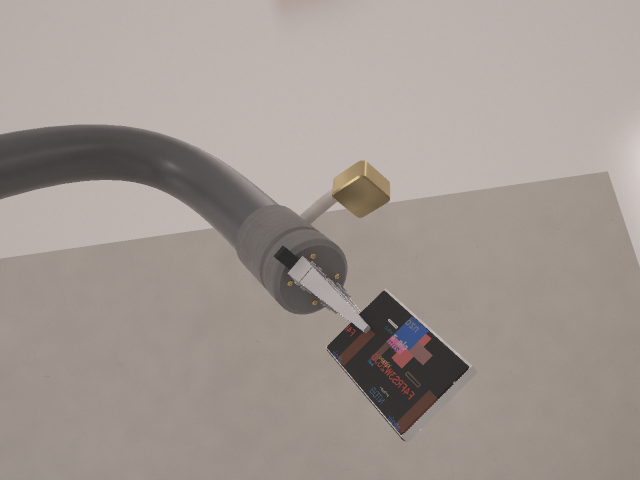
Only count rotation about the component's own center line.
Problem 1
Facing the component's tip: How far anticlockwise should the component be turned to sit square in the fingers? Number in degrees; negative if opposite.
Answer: 5

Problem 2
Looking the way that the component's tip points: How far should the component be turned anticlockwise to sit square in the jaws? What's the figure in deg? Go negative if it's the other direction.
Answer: -5
